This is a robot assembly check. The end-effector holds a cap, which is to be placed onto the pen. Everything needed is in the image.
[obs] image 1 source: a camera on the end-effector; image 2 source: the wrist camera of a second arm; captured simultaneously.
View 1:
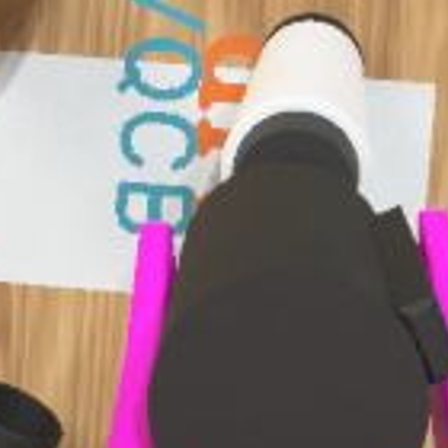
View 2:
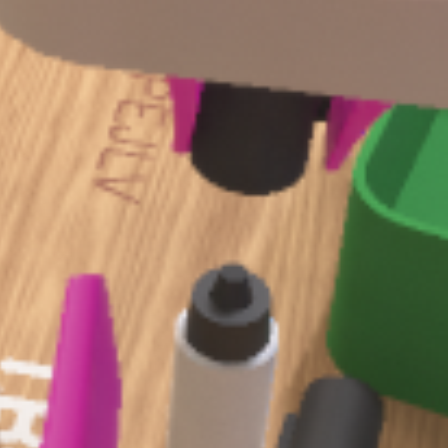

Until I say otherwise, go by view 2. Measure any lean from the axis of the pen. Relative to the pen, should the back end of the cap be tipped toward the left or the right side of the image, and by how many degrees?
Toward the left side, 2 degrees
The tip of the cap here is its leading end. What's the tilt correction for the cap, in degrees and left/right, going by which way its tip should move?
2° right
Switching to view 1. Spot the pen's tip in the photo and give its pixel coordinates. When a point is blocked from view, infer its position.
(292,200)
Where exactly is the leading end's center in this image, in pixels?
(285,263)
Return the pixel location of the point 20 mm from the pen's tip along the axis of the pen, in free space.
(285,249)
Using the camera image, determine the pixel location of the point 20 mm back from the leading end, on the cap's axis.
(286,331)
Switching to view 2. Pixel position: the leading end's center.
(247,156)
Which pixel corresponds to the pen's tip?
(234,271)
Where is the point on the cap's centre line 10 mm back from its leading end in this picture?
(256,105)
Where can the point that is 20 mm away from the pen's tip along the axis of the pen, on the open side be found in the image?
(244,178)
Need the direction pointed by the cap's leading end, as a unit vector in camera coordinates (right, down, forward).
[-0.14, 0.79, 0.60]
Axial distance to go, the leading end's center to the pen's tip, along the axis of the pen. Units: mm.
24.7 mm
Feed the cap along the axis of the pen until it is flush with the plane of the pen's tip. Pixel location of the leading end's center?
(234,271)
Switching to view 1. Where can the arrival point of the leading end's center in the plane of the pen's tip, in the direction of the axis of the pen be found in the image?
(293,200)
